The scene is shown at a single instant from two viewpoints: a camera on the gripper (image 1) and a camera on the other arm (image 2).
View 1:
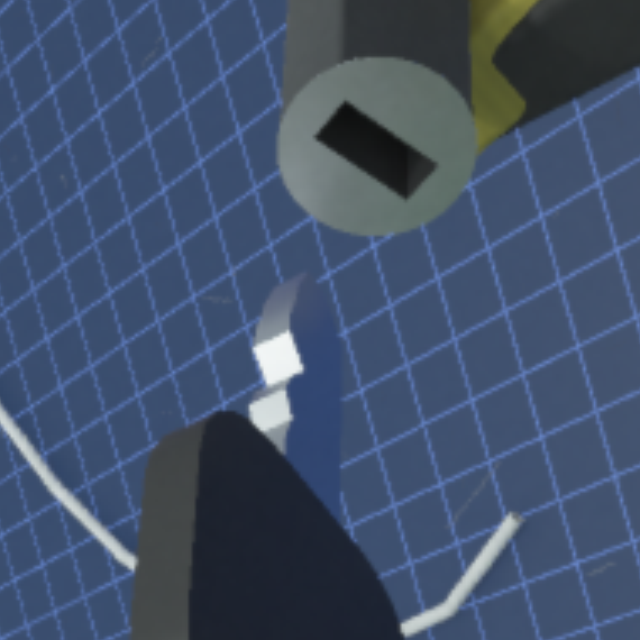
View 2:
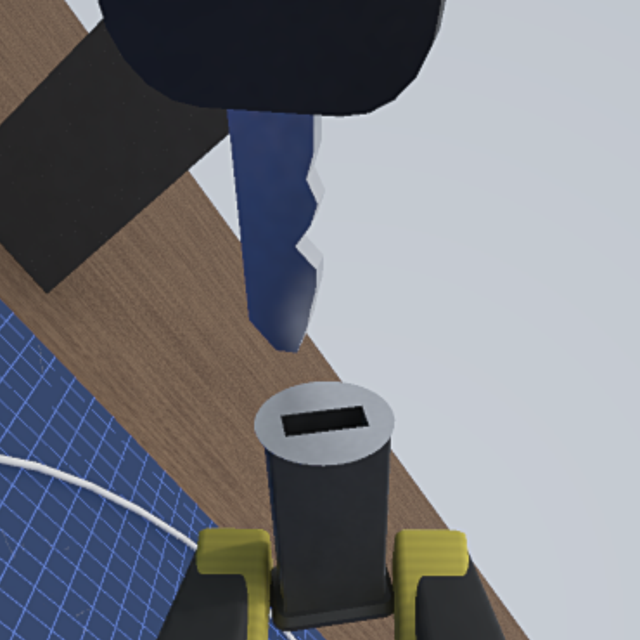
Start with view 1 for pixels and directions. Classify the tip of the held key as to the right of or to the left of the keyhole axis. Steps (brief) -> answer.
Tip at (299, 289), keyhole at (376, 151)
Gap along the axis ≈ 2.0 mm
Pushed straight in, it lands at (300, 270)
Its miss has a component of 71.6 px to the left
Scale that way ≈ 14.44 px/mm
Offset = 71.6 / 14.44 = 5.0 mm
Answer: left

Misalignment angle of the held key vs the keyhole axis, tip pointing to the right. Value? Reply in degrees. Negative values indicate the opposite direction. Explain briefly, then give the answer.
Tip at (299, 289)
30 mm back along its center line: (290, 613)
If it were straight, that would be at (281, 622)
The difference has a component of 9.1 px to the right
At about 16.29 px/mm, that's 9.1 / 16.29 = 0.6 mm
Its back end leans asin(0.6 / 30) = 1° that way, so its tip points to the left
Answer: -1

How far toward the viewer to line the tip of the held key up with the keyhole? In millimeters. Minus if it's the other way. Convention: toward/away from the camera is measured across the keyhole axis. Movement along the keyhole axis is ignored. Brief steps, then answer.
View 1: tip at (299, 289), keyhole at (376, 151)
View 2: tip at (290, 344), keyhole at (324, 421)
Let g be the gap along the axis, d the offset away from view 1's camera, and s the offset to the right in view 1
s ≈ -5.0 mm
In view 1 it looks 8.9 mm out along the axis: 0.58 g + 0.81 d + 0.03 s = 8.9
In view 2 it looks 7.7 mm out along the axis: 0.82 g + 0.41 d - 0.4 s = 7.7
Solving: g = 2.1 mm, d = 9.7 mm
Answer: 9.7

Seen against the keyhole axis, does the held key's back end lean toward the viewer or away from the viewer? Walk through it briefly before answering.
If it were straight, the held key would be seen about 40° from end-on
It's seen about 38° from end-on
Its back end leans 40 - 38 = 2° toward the viewer, so its tip points away from the viewer
Answer: toward

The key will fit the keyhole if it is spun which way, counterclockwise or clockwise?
counterclockwise

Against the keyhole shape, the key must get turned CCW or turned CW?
CCW
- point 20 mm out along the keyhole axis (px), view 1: (372, 364)
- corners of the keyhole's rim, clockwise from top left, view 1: (344, 99), (439, 164), (406, 200), (313, 137)
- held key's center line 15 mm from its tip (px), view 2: (280, 187)
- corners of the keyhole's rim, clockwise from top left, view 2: (280, 415), (362, 405), (369, 426), (285, 437)
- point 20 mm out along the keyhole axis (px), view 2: (316, 195)
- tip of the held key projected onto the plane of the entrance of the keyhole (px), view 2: (291, 361)

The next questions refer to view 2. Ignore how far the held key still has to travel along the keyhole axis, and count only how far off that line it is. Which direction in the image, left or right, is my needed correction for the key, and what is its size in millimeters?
Right, 3.0 mm
